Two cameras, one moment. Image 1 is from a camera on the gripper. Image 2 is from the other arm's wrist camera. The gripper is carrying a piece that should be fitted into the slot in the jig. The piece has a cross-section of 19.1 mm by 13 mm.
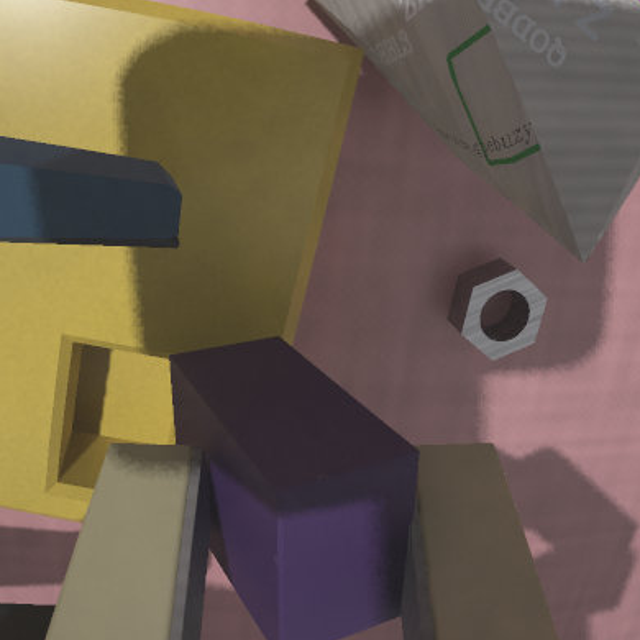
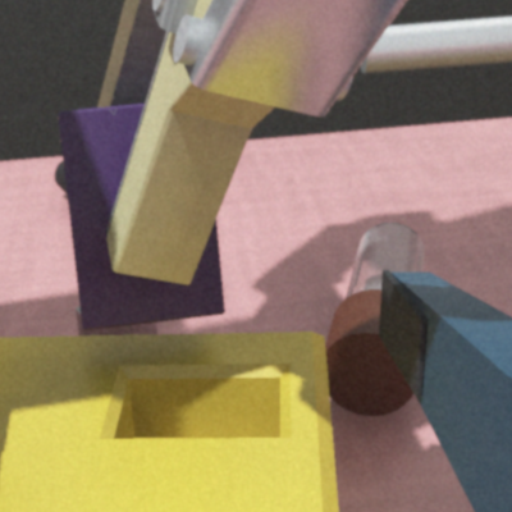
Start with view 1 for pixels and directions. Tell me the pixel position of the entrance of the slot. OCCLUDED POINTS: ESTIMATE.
[119, 431]
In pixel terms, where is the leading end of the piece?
[227, 419]
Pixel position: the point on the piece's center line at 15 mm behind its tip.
[281, 485]
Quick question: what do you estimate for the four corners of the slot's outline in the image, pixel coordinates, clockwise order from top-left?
[71, 345], [190, 367], [164, 506], [55, 487]
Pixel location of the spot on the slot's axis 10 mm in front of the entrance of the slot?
[112, 473]
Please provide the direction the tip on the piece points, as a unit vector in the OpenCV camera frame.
[-0.44, -0.26, 0.86]
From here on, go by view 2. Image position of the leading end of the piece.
[150, 315]
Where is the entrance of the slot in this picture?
[199, 399]
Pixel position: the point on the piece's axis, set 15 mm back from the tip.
[139, 207]
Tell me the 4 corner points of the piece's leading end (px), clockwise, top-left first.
[80, 315], [211, 300], [225, 314], [82, 331]
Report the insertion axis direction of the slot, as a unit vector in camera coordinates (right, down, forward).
[0.07, 0.89, 0.44]
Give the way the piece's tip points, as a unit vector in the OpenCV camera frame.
[0.10, 0.98, 0.14]
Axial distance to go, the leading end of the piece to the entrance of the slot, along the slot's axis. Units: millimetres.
6 mm
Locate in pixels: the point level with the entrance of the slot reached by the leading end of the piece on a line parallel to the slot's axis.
[153, 352]
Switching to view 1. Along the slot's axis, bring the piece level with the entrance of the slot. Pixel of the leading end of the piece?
[224, 396]
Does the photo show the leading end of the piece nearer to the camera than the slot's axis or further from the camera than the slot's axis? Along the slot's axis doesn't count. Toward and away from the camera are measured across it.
Nearer
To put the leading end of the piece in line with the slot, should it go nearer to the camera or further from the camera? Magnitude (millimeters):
Further, 6 mm
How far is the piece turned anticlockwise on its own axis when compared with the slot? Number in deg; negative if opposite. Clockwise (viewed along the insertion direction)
13
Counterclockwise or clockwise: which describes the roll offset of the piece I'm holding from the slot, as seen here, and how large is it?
Counterclockwise, 13°.
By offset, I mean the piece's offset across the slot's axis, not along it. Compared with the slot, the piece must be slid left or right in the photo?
Left
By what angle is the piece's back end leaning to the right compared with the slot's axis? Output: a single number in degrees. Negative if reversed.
18
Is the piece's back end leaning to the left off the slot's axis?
No
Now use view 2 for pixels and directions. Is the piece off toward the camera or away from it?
away
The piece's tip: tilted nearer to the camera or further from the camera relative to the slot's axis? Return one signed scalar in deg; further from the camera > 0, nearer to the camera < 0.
-18
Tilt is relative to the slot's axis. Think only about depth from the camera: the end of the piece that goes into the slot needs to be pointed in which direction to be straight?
Away from the camera
